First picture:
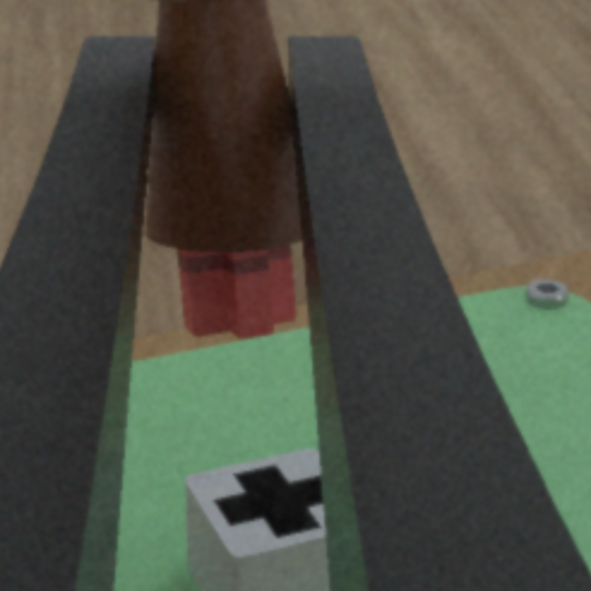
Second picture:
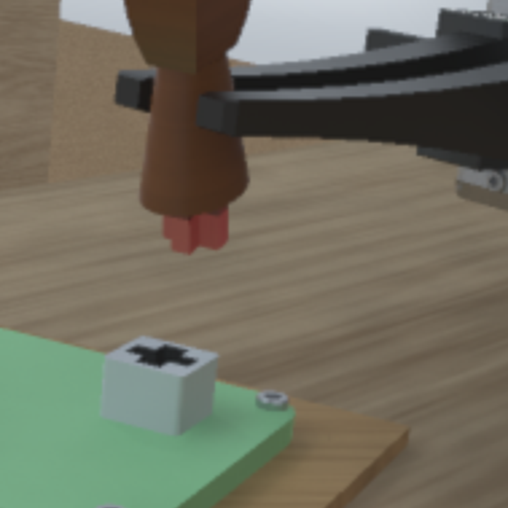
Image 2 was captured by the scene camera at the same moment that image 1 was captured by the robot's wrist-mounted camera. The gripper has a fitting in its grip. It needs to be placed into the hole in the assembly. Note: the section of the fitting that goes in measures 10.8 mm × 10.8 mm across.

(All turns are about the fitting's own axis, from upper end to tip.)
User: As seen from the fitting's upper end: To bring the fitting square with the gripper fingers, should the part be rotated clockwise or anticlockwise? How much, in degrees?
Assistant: clockwise, 17 degrees
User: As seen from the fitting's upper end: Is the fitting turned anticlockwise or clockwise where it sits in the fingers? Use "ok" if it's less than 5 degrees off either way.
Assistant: anticlockwise
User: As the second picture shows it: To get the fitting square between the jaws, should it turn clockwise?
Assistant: yes
